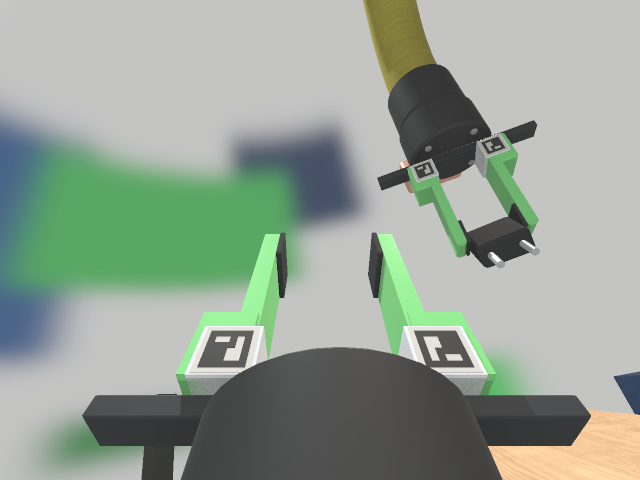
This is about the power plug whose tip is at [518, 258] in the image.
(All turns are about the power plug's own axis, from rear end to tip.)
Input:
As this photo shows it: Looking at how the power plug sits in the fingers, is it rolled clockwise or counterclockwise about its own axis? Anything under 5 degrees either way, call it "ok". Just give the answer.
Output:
Counterclockwise
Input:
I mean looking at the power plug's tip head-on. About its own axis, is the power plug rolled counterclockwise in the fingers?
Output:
Yes
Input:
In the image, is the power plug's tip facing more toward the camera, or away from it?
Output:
Toward
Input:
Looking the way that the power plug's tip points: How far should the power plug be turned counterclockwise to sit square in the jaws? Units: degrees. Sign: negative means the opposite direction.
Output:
6.0
